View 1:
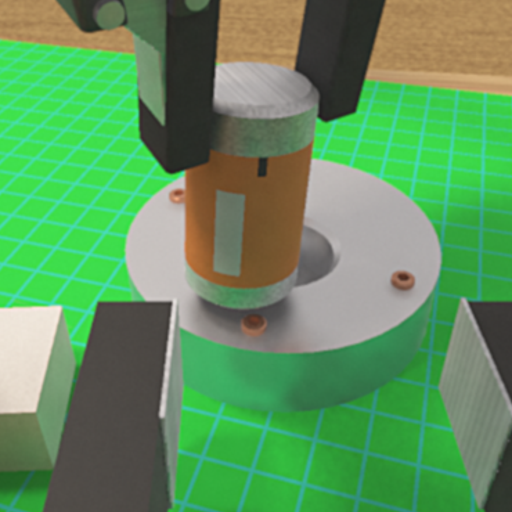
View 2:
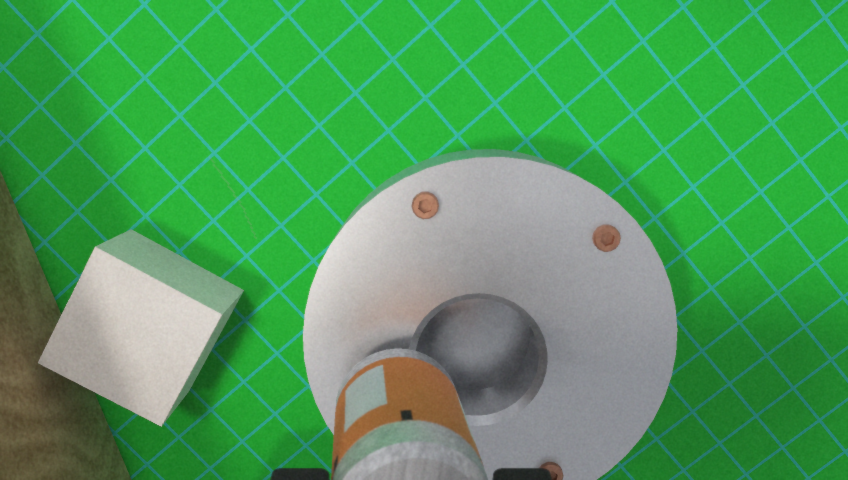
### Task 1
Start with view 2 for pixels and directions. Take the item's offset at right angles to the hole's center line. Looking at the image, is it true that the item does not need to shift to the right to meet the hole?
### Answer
No
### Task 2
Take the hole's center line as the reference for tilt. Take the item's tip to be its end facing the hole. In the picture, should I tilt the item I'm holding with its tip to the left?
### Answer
No
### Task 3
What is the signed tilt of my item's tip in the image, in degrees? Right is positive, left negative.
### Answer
-5°
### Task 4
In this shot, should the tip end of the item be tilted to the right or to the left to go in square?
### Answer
It should be tilted to the right.
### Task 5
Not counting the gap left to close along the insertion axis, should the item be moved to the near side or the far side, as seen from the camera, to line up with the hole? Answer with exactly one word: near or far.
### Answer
near
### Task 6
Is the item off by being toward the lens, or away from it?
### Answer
Away from the lens, 8.3 mm.
